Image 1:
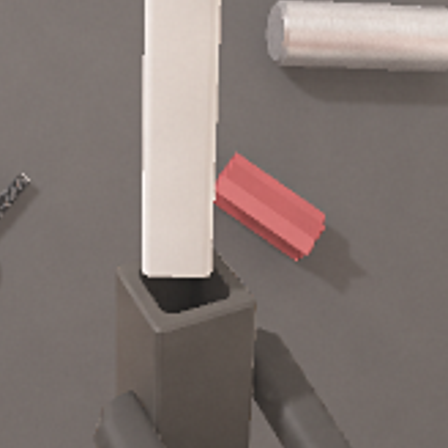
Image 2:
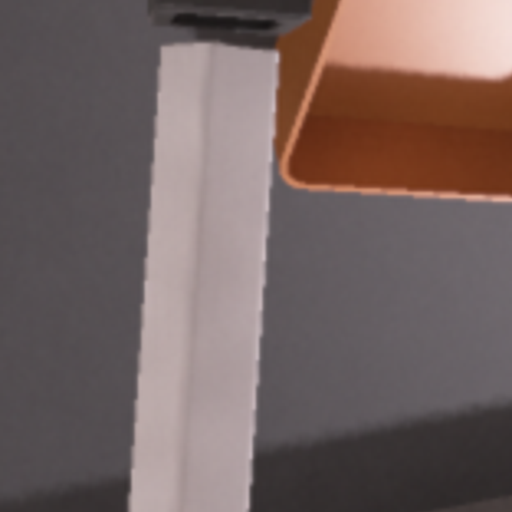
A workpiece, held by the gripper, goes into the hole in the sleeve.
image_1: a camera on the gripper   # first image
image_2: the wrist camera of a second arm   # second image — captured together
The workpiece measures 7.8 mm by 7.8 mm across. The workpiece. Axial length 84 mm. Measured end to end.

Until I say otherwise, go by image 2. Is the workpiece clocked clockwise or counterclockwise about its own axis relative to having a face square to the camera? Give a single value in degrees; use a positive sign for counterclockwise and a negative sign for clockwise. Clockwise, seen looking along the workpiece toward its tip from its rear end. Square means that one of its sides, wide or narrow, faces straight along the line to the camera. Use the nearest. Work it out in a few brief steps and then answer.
Across its tip, its midline runs from [180, 42] to [257, 52]
Square to the camera, that would run from [173, 44] to [265, 50]
So it's rolled about 32° clockwise
So: -32
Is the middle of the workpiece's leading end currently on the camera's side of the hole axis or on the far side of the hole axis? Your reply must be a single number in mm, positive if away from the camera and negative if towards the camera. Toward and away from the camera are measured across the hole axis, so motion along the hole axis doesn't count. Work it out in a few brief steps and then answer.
Image 2: tip at [219, 47], hole at [225, 23]
Image 1: tip at [176, 256], hole at [184, 282]
Let g be the gap along the axis, d the offset away from image 2's camera, and s the offset to the right in image 2
s ≈ -0.3 mm
In image 2 it looks 2.1 mm out along the axis: 0.99 g + 0.12 d = 2.1
In image 1 it looks -1.0 mm across the axis (right is positive): -0.54 d - 0.84 s = -1.0
Solving: g = 1.8 mm, d = 2.3 mm
So: 2.3
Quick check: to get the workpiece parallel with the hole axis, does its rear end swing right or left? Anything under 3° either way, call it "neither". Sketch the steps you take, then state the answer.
Tip at [219, 47]
30 mm back along its center line: [195, 403]
If it were straight, that would be at [197, 404]
The difference has a component of 1.8 px left
At about 11.88 px/mm, that's 1.8 / 11.88 = 0.2 mm
Its rear end leans asin(0.2 / 30) = 0° that way
So: neither
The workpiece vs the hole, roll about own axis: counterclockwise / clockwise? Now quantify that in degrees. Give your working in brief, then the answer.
Across its tip, its midline runs from [180, 42] to [257, 52]
Matched to the hole, that would run from [174, 43] to [265, 51]
So it's rolled about 26° clockwise
So: Clockwise, 26°
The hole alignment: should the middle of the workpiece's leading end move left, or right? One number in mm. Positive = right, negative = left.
0.3
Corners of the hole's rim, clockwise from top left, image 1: [135, 270], [201, 252], [235, 295], [165, 315]
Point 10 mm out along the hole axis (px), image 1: [186, 205]
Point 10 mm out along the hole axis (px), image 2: [217, 143]
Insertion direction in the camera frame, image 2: [0.06, -1.00, 0.04]
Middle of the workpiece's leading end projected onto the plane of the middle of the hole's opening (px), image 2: [221, 26]
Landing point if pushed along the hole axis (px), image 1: [176, 270]
